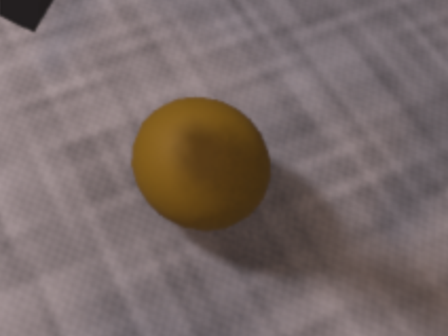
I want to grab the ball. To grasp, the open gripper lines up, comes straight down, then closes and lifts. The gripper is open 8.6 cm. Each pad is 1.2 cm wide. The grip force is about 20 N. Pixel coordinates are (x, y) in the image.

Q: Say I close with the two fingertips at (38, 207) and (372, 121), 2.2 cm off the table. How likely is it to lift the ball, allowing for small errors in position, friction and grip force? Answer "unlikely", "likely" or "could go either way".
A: could go either way
